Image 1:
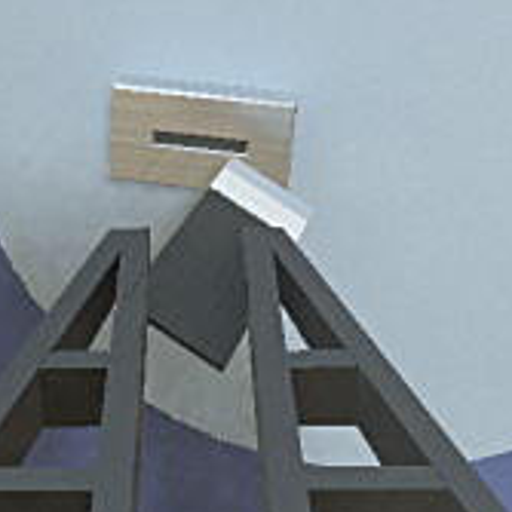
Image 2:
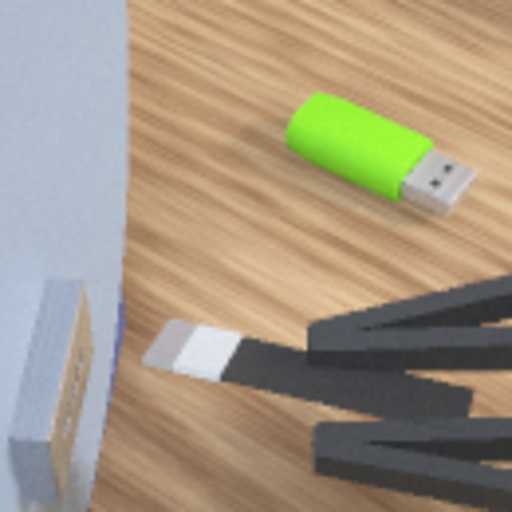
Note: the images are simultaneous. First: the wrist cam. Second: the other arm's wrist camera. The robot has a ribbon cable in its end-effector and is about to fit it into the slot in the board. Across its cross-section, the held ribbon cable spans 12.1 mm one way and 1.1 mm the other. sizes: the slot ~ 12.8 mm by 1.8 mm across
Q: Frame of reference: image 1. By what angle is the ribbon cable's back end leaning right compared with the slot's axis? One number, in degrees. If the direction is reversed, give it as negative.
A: -9
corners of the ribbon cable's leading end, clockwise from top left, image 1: (233, 156), (314, 208), (309, 215), (229, 163)
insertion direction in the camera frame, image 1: [0.17, -0.29, 0.94]
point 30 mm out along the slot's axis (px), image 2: (313, 415)
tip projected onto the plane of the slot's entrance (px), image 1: (276, 159)
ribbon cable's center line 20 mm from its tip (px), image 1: (228, 250)

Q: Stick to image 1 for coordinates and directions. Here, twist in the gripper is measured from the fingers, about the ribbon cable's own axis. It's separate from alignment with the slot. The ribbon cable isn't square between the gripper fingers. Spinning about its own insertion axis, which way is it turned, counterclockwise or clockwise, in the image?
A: clockwise

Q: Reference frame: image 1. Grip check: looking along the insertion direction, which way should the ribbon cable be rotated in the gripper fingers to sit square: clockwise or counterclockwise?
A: Counterclockwise
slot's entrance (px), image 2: (74, 392)
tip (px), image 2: (156, 340)
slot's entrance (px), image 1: (199, 142)
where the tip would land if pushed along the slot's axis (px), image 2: (88, 334)

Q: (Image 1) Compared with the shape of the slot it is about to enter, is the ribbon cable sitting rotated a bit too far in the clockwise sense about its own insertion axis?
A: Yes

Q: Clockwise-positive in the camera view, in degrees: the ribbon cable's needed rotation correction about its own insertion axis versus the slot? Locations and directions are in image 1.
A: -25°
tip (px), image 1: (271, 185)
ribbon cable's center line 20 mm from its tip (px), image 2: (306, 375)
